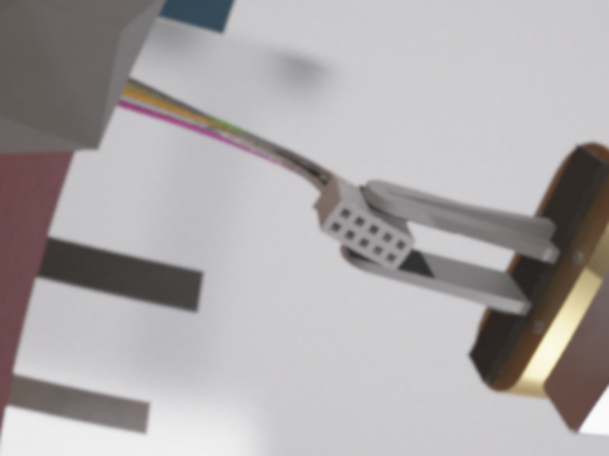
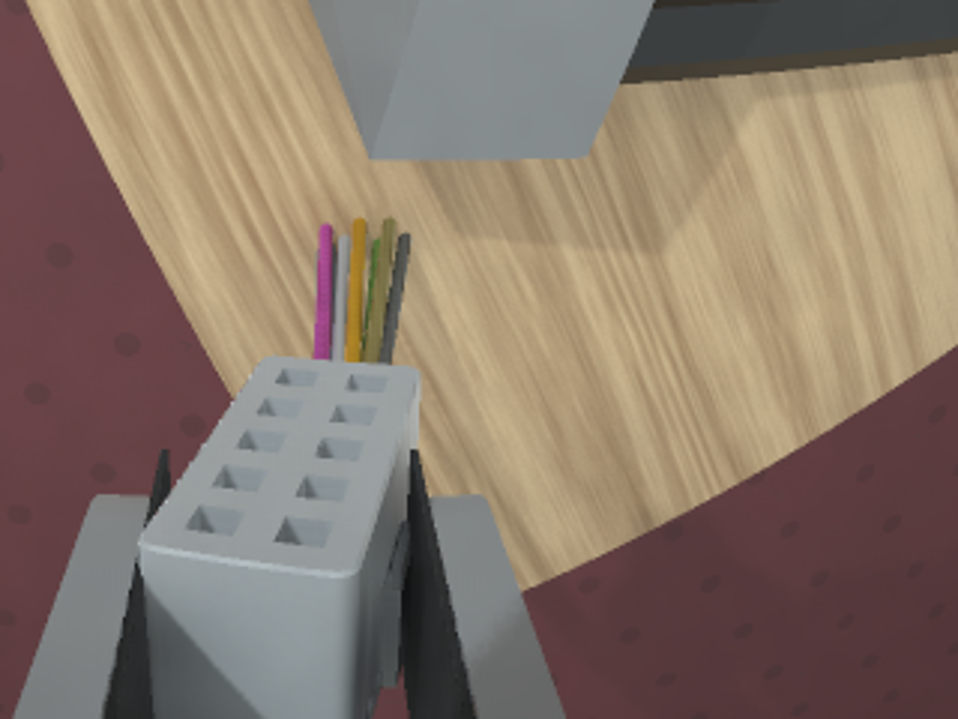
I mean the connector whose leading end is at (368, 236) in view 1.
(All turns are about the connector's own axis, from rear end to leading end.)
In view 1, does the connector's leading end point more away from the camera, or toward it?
toward
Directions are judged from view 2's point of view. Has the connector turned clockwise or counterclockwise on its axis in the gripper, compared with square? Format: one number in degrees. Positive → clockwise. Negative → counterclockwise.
+13.4
